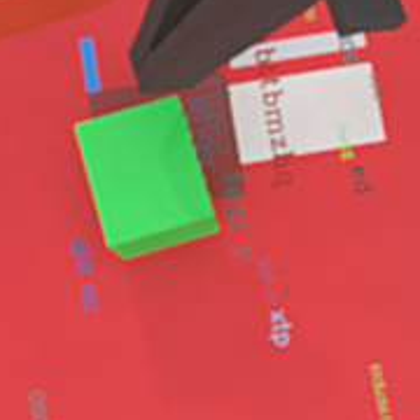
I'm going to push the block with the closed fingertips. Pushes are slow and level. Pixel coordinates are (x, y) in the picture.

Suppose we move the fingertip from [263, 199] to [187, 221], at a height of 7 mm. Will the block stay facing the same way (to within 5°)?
No
